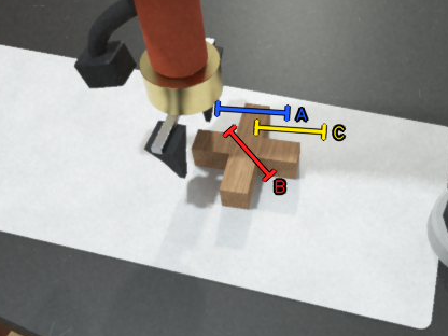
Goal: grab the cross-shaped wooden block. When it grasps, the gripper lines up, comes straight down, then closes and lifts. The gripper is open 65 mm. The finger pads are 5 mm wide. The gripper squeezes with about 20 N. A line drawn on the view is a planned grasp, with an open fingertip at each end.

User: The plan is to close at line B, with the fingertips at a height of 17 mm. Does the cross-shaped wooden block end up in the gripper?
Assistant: Yes
